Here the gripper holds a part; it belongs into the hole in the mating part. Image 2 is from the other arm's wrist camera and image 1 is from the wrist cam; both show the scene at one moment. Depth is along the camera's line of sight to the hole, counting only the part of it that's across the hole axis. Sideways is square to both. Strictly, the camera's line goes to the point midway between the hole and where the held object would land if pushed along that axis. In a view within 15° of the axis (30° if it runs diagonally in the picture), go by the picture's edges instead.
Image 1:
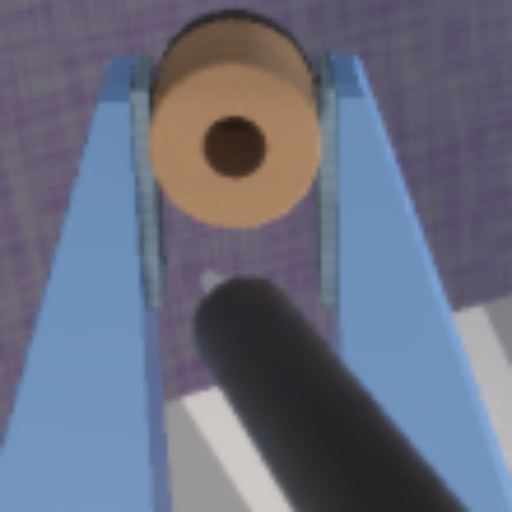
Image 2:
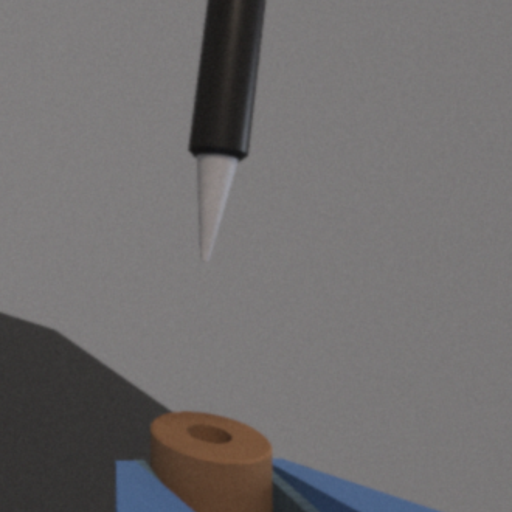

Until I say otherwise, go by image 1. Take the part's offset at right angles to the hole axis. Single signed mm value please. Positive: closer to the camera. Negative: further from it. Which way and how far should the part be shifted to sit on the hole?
3.4
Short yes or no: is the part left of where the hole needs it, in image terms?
Yes
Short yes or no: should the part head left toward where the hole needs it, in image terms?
No
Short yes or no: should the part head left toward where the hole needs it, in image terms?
No
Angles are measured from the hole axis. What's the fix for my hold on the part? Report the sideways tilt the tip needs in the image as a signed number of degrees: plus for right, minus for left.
10°
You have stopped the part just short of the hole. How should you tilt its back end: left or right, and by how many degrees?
Left, 10°
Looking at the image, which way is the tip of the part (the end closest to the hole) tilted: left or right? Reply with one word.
left
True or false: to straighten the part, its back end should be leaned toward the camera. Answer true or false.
false
